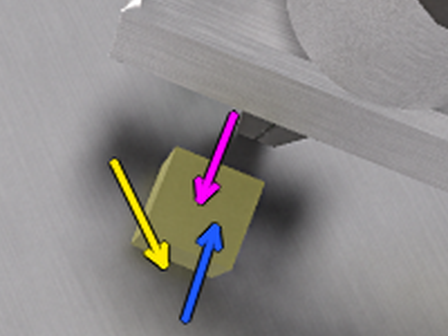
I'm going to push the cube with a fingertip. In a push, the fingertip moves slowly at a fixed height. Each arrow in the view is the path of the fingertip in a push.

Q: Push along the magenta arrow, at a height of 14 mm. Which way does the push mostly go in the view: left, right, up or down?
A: down

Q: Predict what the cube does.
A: It slides along with almost no turn.
